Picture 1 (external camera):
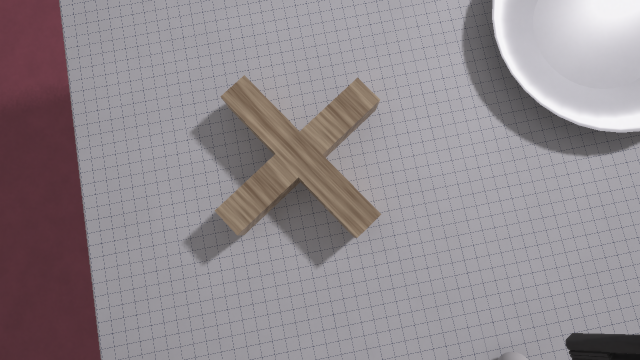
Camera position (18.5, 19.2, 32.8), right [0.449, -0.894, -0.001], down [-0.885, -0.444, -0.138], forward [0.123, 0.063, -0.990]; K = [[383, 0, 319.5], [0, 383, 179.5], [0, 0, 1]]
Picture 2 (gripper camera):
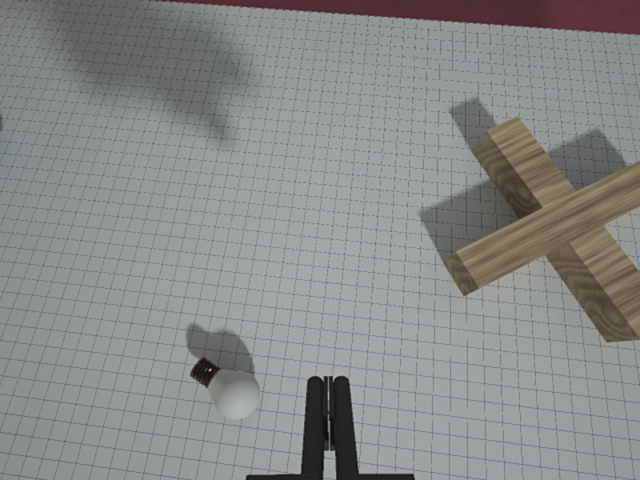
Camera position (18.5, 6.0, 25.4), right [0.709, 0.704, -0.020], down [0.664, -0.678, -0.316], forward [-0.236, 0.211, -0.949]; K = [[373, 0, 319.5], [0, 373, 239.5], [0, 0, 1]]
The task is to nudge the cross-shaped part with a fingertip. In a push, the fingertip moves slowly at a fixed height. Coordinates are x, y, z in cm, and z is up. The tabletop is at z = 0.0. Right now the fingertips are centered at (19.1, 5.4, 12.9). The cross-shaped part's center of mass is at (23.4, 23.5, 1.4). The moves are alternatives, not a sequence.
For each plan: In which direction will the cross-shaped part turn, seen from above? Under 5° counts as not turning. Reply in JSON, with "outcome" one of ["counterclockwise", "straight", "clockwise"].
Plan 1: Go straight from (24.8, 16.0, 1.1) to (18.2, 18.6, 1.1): {"outcome": "clockwise"}
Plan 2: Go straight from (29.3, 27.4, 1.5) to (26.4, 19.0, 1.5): {"outcome": "clockwise"}
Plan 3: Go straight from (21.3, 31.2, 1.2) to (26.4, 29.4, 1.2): {"outcome": "clockwise"}
